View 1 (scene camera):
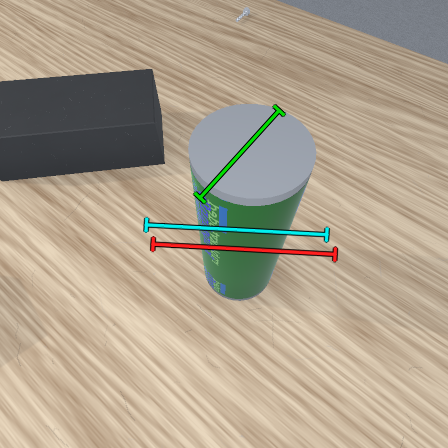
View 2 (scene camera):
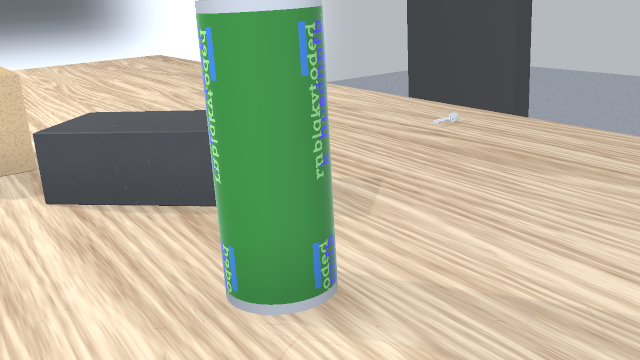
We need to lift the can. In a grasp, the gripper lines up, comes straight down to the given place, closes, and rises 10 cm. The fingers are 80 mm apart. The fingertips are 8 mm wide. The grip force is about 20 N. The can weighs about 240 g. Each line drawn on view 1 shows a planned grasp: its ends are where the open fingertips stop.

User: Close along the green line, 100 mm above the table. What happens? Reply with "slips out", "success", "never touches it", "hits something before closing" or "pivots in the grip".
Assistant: hits something before closing
